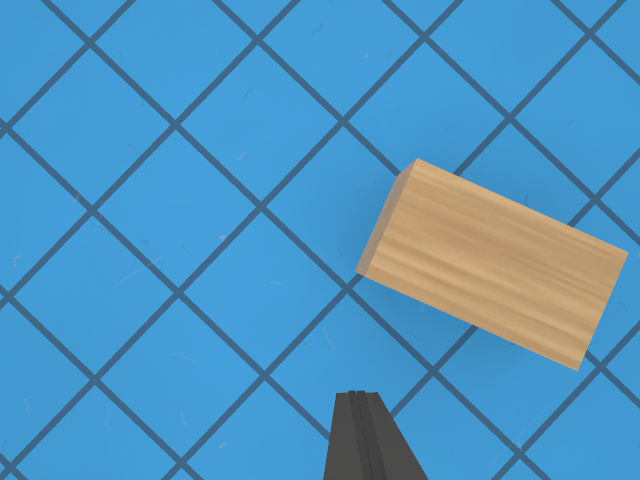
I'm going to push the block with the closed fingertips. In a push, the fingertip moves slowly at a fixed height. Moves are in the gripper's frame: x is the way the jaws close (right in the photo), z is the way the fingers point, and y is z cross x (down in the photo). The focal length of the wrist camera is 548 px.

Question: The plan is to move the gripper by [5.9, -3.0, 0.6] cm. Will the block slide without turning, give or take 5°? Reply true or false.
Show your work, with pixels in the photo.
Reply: The push goes from [356, 408] to [592, 279].
In the photo, it goes mostly right.
The center of mass is at [477, 262].
The push's line passes below the center of mass.
Pushing right, below the center of mass, turns it counterclockwise.
Answer: false

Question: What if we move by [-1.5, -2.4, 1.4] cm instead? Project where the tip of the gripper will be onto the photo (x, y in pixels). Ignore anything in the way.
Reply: [293, 298]

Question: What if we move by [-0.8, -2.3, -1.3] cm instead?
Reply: [325, 337]

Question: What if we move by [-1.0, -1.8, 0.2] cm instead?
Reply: [314, 336]
